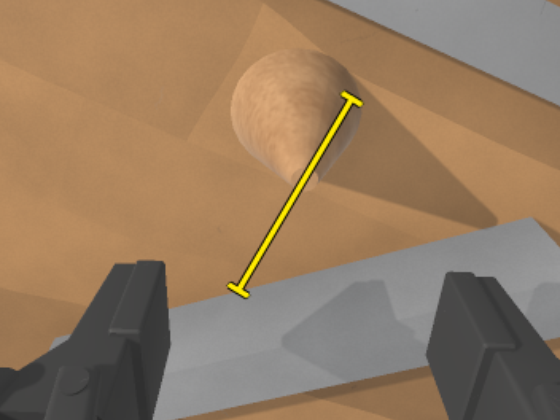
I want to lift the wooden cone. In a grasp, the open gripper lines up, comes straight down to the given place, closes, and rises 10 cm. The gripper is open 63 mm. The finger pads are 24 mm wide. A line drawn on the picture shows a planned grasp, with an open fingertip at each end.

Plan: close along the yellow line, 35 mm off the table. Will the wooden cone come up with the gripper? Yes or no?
Yes
